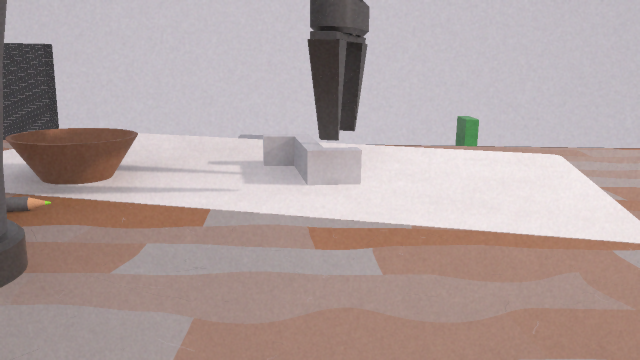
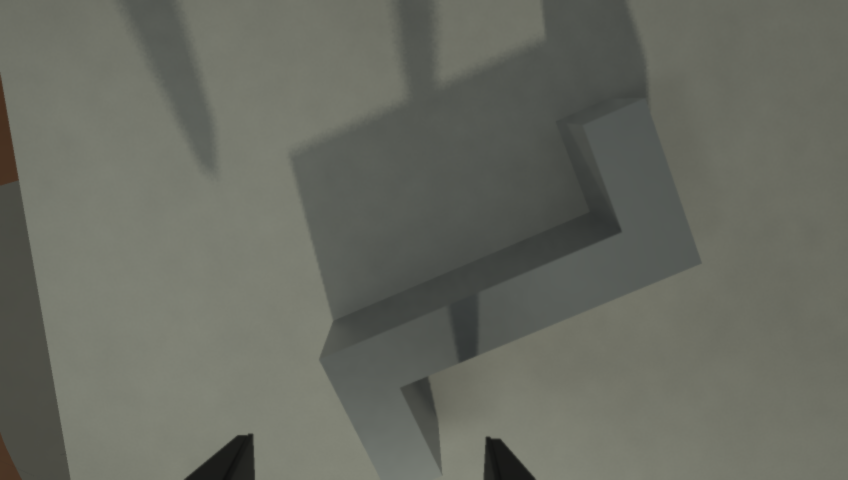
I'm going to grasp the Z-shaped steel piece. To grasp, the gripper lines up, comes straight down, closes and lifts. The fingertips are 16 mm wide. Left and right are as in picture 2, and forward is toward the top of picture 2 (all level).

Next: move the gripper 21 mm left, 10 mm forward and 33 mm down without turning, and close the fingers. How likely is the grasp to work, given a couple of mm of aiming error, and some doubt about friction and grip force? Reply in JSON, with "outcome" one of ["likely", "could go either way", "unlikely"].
{"outcome": "unlikely"}
